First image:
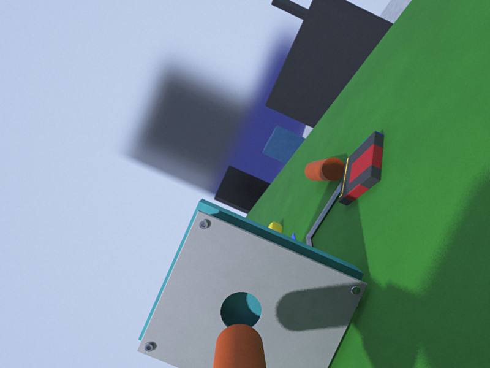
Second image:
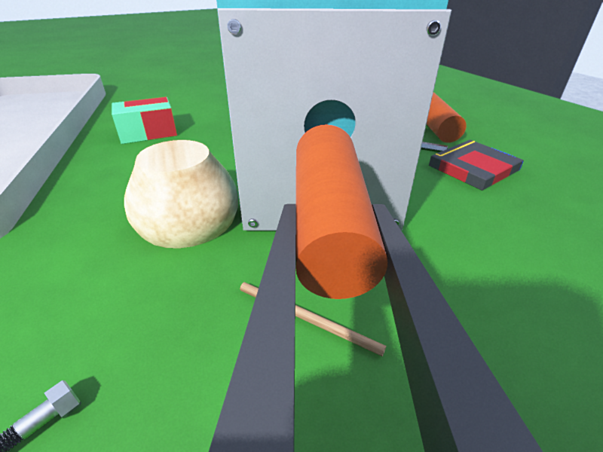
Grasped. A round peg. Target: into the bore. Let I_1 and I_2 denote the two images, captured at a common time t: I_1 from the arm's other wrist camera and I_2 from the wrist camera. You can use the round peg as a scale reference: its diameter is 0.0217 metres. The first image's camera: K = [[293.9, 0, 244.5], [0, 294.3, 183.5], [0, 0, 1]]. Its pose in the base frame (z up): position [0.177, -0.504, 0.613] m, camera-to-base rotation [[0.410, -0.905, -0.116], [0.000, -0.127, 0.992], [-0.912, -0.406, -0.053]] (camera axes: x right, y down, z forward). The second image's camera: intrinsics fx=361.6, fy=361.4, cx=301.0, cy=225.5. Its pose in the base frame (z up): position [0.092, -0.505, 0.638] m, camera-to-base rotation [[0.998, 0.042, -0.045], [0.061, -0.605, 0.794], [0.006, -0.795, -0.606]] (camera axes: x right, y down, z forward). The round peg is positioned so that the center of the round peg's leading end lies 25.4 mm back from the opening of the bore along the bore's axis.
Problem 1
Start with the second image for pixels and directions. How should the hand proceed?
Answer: Move the round peg 0.004 m right. Then slide it straight in.
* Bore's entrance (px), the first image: (241, 312)
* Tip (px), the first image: (239, 347)
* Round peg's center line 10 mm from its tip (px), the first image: (239, 361)
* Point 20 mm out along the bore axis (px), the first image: (241, 333)
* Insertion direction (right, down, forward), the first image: [-0.03, -0.07, 1.00]
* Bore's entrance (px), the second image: (329, 125)
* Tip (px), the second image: (325, 152)
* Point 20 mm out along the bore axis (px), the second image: (333, 145)
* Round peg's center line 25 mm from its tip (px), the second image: (330, 187)
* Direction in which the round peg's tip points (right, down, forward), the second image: [-0.01, -0.60, 0.80]
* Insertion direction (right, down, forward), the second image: [-0.01, -0.61, 0.80]
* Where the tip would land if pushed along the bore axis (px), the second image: (321, 126)
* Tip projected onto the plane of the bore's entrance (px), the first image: (238, 318)
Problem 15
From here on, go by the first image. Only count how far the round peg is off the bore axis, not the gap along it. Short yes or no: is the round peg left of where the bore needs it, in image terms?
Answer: Yes
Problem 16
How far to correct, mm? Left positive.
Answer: -1 mm
